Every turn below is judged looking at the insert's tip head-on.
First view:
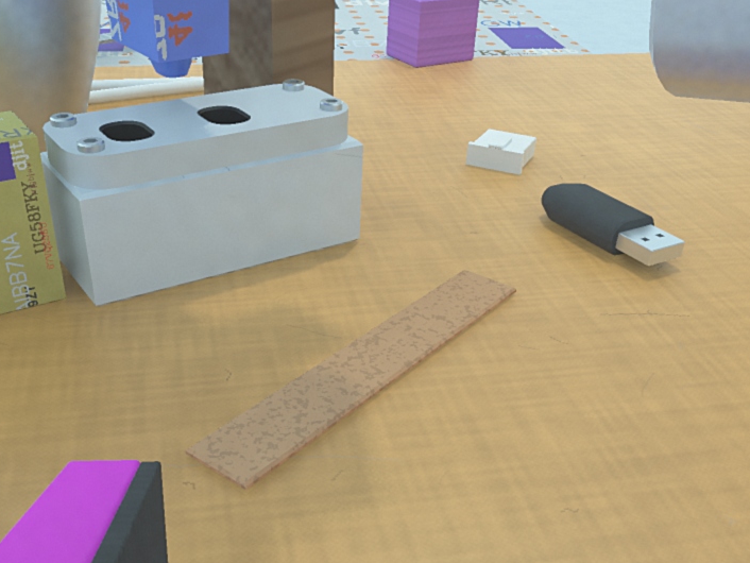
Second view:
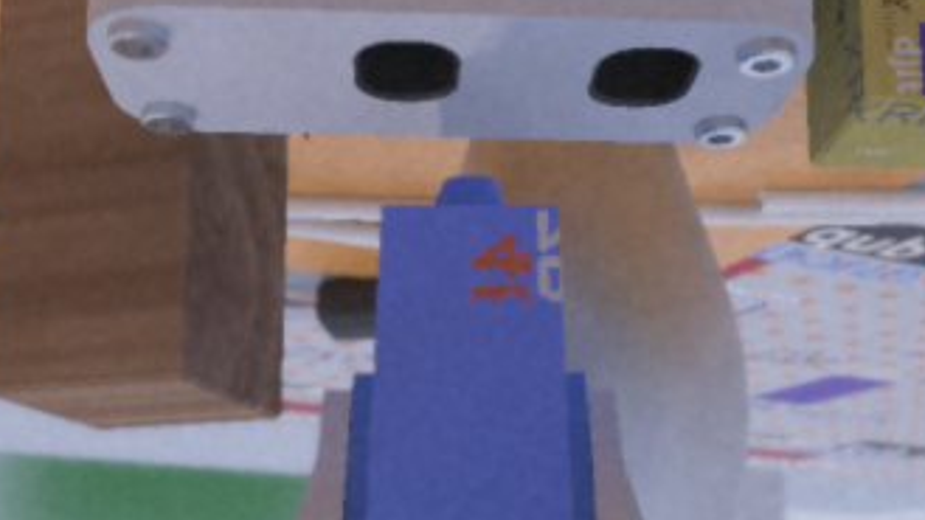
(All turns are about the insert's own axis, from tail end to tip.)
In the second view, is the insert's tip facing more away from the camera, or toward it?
away
